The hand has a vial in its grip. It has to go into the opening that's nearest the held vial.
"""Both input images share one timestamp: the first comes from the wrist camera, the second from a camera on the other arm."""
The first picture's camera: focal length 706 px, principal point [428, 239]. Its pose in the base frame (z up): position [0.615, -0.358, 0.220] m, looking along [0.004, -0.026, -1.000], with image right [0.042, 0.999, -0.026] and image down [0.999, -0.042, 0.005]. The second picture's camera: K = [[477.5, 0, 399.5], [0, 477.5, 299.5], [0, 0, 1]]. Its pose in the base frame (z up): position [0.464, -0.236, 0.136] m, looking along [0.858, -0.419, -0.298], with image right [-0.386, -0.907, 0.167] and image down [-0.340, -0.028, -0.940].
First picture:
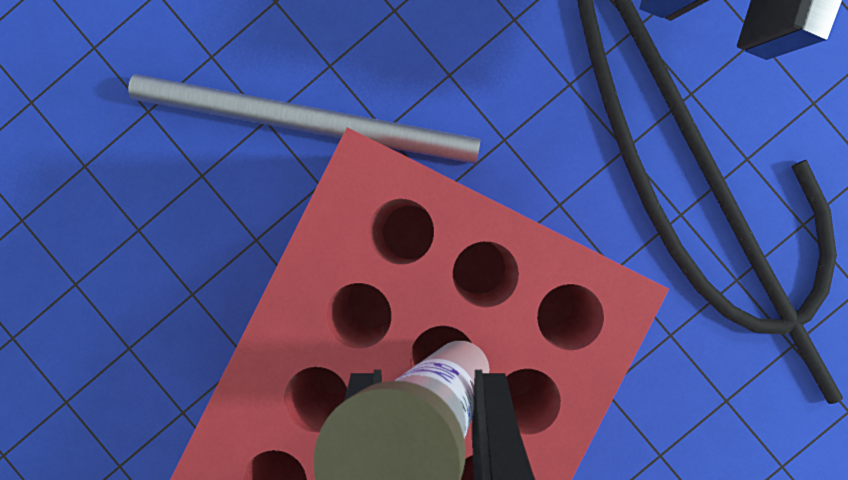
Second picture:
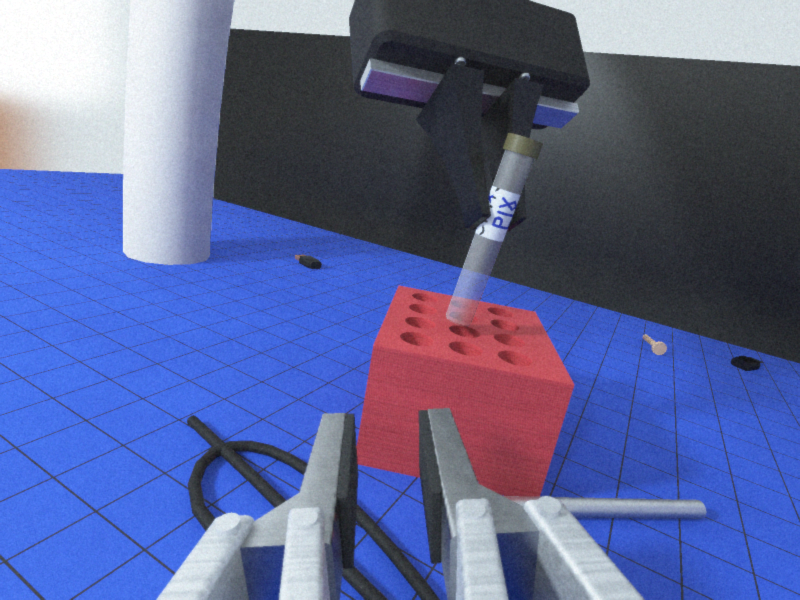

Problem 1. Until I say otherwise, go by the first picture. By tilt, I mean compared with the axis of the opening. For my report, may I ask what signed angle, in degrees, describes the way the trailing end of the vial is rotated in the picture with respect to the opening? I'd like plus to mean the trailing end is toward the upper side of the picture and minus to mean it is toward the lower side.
+4°
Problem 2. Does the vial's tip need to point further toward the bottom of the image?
No
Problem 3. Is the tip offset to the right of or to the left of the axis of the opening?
right
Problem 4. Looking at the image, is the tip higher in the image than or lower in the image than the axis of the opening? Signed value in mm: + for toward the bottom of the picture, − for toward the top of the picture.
1.5
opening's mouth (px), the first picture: [442, 358]
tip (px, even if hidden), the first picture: [460, 369]
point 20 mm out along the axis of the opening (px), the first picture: [442, 375]
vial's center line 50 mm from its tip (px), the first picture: [431, 406]
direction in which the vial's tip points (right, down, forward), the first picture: [0.14, 0.07, 0.99]
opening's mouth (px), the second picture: [464, 331]
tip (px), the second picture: [457, 320]
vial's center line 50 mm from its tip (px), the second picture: [495, 220]
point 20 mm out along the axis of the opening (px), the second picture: [473, 291]
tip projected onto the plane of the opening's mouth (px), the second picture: [455, 329]
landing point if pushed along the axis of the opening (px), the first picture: [460, 365]
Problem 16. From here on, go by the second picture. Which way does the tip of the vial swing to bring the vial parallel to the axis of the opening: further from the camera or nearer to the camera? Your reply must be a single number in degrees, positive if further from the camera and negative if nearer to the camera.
0
